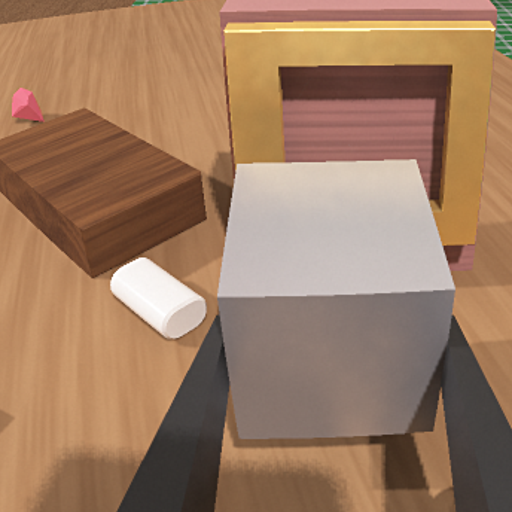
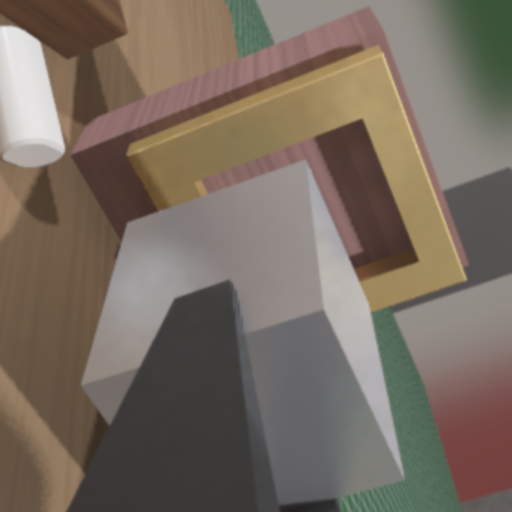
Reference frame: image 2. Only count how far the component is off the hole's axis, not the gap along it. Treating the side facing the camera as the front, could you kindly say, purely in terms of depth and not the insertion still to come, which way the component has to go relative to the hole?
Toward the back

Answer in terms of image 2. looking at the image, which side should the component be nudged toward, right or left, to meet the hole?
right

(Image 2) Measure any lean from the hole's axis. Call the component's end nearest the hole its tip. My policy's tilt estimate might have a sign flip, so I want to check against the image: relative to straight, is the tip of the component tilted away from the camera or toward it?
The tip is tilted toward the camera.

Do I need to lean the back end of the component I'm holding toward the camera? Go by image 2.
Yes.

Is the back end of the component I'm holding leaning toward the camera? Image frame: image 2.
No.
